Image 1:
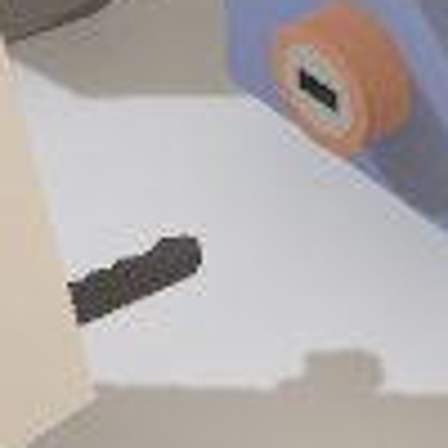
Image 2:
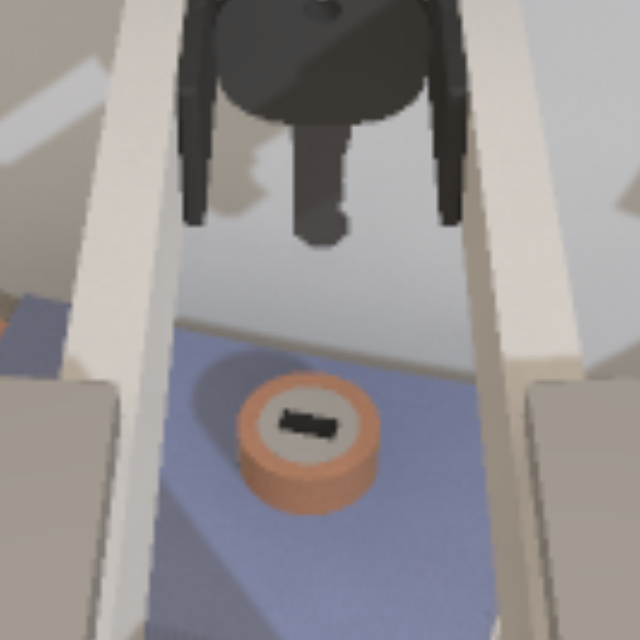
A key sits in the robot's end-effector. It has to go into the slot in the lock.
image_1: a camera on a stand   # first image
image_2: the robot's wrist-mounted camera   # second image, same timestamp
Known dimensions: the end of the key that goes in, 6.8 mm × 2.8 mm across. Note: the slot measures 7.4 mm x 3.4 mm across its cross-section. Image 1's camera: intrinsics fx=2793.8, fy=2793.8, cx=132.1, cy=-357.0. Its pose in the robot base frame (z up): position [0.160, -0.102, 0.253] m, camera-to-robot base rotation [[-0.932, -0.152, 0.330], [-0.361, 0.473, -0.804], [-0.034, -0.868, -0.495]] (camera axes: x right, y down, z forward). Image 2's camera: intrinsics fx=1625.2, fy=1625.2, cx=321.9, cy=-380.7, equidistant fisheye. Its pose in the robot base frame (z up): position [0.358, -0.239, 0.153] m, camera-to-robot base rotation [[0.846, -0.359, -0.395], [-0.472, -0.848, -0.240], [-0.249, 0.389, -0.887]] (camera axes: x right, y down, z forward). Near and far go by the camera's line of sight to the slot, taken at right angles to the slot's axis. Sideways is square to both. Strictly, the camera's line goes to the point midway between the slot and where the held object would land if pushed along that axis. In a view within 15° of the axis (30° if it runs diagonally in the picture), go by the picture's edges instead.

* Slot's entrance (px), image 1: (317, 89)
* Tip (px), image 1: (195, 247)
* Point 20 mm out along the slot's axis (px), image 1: (198, 159)
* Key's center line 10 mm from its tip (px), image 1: (132, 276)
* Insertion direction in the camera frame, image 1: [0.77, -0.34, 0.54]
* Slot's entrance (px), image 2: (308, 424)
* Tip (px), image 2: (321, 240)
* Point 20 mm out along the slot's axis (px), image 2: (307, 323)
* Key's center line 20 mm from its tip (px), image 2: (322, 135)
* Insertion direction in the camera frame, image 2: [0.00, 0.92, 0.40]
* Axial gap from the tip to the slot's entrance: 22 mm
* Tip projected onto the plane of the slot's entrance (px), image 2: (321, 354)
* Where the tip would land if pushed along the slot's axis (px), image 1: (325, 169)
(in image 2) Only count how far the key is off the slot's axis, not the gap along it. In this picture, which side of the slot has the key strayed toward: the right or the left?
It has strayed toward the right.
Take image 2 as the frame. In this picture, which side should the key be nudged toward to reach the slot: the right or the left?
It should be nudged toward the left.
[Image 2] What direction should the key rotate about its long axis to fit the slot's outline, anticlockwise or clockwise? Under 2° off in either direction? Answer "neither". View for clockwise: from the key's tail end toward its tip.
Clockwise
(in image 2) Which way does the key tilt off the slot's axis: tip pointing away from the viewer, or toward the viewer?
Away
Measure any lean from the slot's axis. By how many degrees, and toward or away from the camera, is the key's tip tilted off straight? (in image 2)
7.0 degrees, away from the camera.
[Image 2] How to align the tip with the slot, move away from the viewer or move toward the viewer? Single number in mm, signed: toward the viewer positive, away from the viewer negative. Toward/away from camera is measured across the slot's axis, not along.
12
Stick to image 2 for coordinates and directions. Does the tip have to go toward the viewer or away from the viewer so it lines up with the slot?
Toward
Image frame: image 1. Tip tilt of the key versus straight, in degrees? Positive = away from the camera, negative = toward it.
+3.9°
